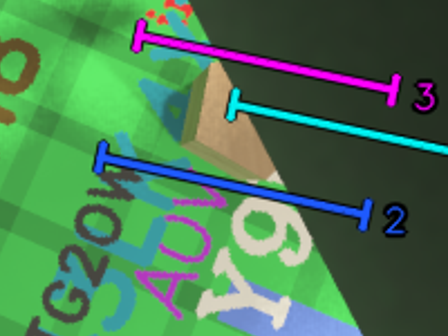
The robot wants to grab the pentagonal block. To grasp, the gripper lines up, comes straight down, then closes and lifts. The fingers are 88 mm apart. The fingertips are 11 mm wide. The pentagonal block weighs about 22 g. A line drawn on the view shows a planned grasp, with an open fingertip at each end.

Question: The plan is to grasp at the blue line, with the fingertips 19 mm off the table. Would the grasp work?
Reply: No
